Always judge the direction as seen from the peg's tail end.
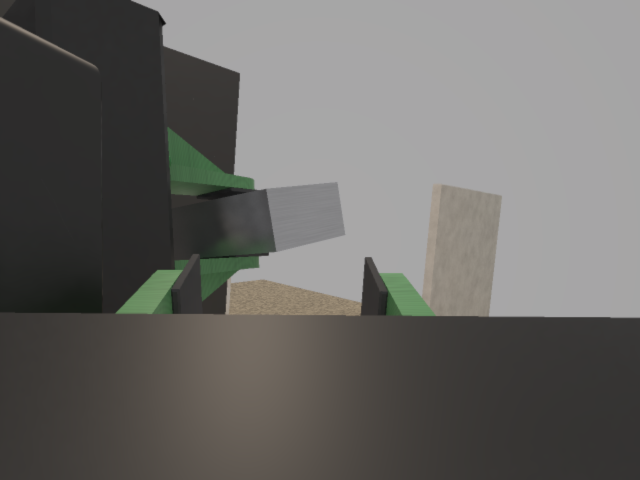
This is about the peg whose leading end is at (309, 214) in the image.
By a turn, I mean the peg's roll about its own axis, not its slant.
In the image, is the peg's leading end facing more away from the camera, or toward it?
toward

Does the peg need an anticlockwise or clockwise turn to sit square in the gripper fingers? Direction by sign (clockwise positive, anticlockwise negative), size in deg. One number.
-8

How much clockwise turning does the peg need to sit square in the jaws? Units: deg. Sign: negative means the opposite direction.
-8
